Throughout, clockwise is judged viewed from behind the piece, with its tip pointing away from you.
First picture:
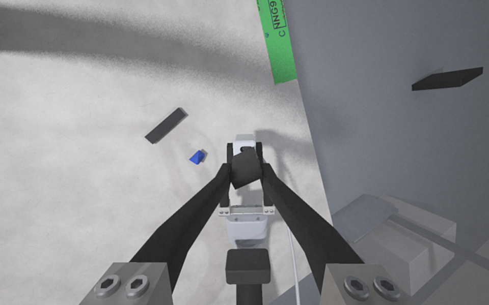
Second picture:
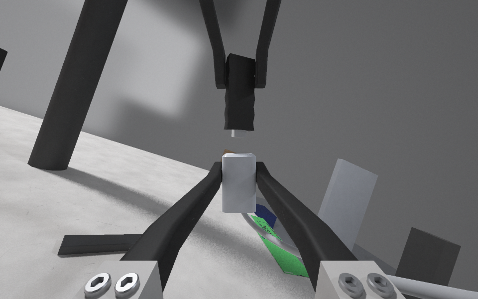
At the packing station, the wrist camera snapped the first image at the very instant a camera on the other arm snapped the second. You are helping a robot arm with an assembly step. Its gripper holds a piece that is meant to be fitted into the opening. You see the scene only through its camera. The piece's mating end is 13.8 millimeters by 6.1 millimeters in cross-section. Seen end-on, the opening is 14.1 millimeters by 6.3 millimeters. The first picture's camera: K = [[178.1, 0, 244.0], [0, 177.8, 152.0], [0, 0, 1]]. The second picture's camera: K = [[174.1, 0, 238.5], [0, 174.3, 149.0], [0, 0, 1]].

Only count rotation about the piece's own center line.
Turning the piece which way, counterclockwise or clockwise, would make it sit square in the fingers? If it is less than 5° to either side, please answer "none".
clockwise
